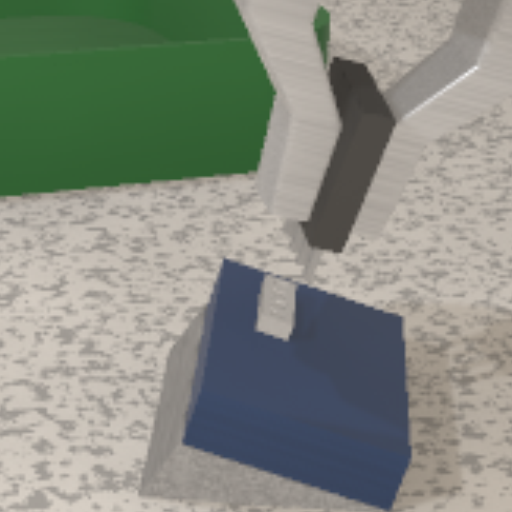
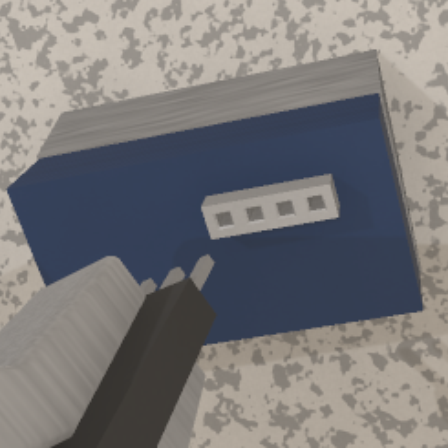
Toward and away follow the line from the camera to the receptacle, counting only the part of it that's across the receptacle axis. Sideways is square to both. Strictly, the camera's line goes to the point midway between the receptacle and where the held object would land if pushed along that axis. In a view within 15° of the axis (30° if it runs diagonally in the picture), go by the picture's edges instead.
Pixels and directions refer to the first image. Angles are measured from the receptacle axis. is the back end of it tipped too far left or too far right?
right

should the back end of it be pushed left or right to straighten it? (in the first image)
left

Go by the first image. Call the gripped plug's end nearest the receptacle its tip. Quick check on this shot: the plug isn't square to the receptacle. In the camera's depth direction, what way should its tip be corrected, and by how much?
Toward the camera, 6°

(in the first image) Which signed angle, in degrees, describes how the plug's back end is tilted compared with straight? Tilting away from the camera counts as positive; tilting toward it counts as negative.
-6°

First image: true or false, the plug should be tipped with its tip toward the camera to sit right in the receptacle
true

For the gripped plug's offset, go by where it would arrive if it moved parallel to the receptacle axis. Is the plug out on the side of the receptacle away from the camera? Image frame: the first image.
No

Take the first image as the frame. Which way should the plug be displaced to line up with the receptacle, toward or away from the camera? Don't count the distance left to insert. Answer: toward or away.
away

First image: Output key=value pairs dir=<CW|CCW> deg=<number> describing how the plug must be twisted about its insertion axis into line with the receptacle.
dir=CW deg=17

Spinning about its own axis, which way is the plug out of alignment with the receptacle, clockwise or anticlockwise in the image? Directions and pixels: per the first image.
It's out anticlockwise.
